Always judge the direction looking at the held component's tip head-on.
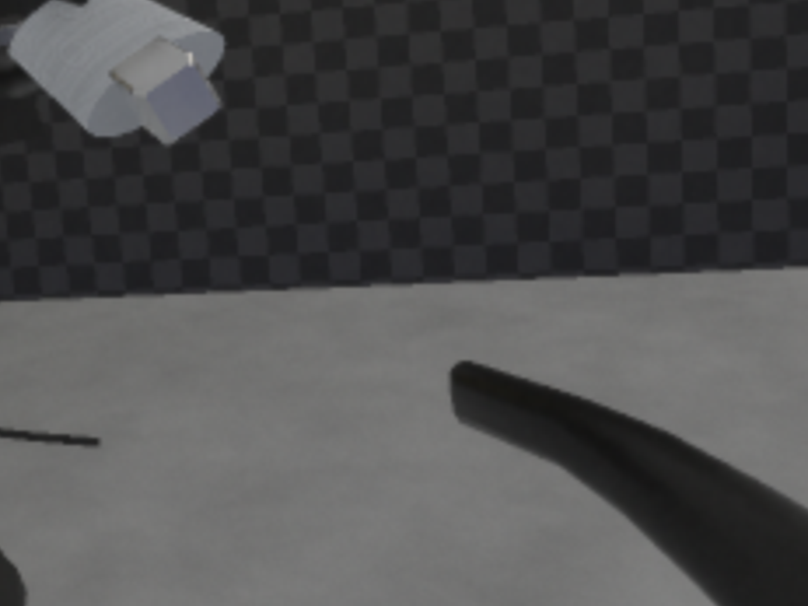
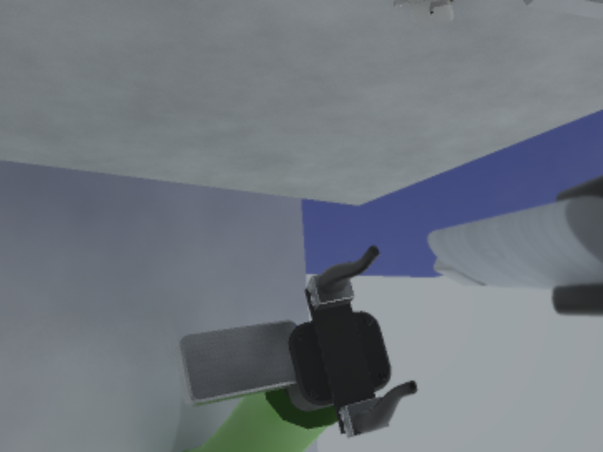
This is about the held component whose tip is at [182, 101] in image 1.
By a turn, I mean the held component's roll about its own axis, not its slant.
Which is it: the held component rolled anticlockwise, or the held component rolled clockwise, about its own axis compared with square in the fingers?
Anticlockwise

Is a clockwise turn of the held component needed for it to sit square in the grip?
Yes
